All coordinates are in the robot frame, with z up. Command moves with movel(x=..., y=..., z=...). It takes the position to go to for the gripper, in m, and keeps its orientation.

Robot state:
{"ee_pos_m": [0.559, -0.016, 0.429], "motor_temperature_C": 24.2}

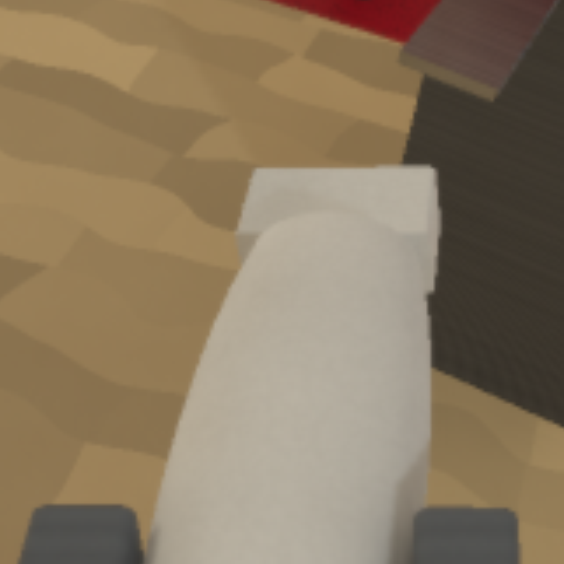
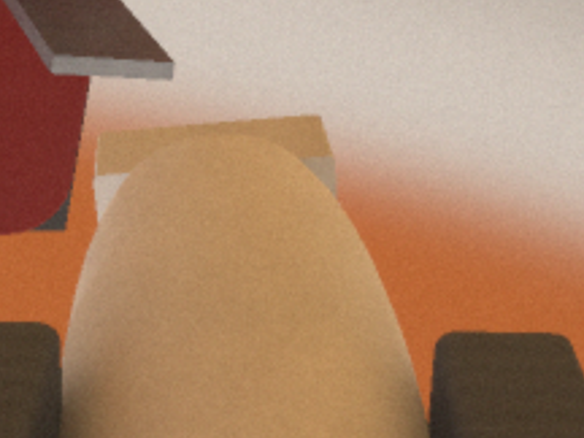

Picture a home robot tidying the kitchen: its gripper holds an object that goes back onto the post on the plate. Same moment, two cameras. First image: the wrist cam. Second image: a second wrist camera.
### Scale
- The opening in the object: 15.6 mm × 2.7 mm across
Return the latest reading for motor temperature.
24.2 C
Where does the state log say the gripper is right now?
[0.559, -0.016, 0.429]
